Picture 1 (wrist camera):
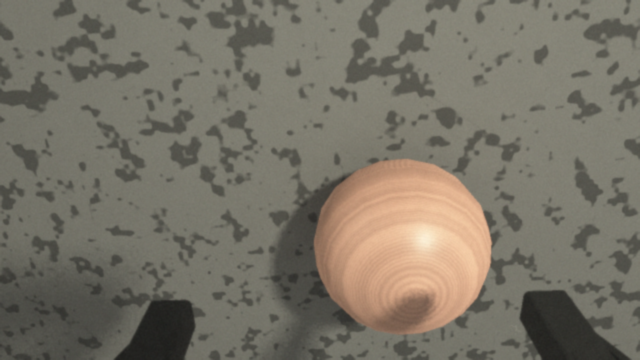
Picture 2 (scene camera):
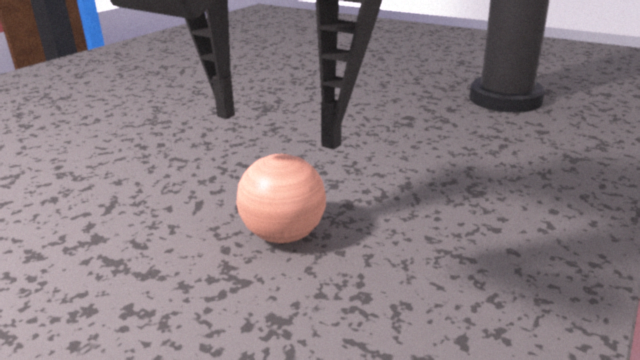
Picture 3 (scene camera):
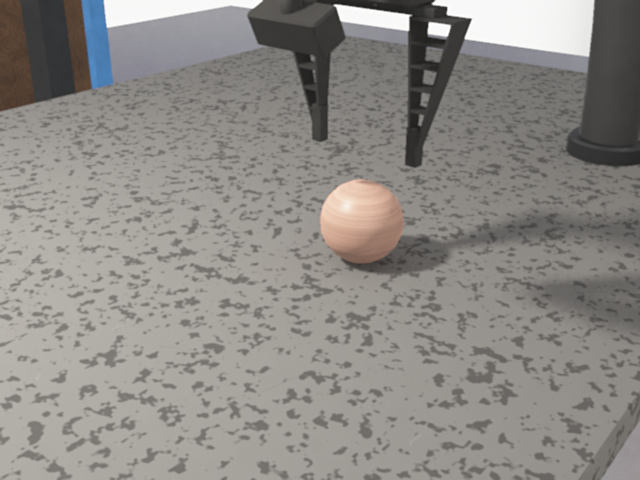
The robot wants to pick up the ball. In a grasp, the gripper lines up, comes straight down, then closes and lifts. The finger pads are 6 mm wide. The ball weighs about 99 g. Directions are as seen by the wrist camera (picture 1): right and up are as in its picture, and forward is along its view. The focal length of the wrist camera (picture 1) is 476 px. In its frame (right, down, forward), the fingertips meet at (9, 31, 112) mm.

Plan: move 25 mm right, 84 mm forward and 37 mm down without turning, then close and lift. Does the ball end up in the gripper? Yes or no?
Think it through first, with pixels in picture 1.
Open fingertips: (308, 346) and (495, 342)
Their height above the table: 45 mm
Way in: clear.
Between the pads: nothing. They close 6 mm to the side of it.
Answer: No
